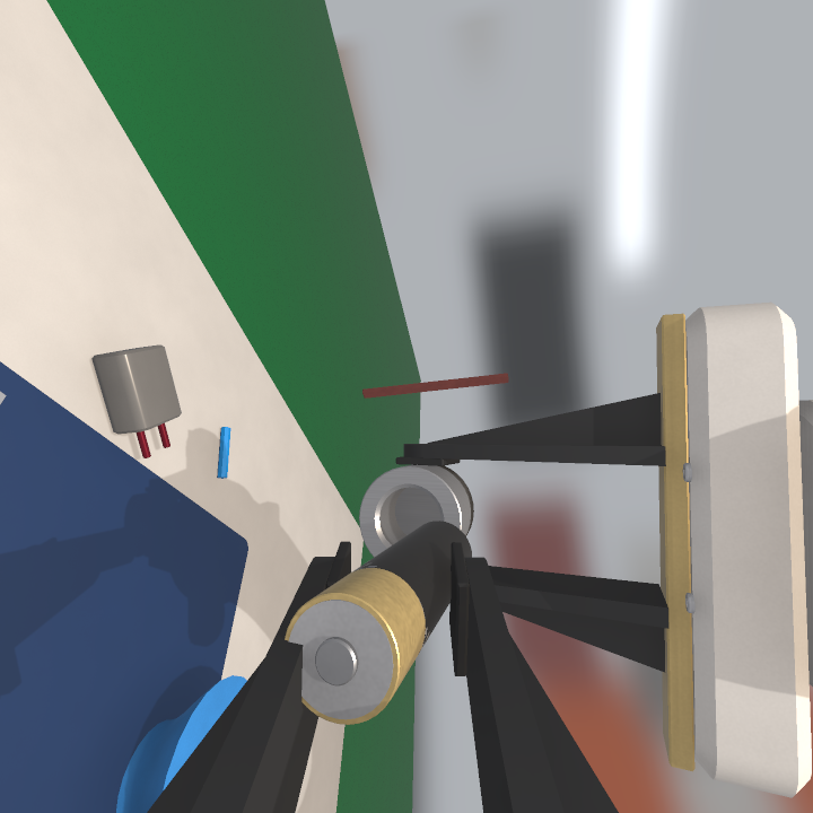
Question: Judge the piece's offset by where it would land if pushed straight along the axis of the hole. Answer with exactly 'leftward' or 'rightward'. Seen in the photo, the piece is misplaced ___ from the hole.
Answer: rightward
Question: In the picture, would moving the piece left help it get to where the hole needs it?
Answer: Yes
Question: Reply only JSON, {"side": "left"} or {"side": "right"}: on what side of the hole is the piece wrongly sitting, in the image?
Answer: {"side": "right"}
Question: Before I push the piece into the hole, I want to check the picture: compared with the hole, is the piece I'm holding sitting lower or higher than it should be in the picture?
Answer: lower
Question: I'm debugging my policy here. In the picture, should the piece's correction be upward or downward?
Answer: Upward
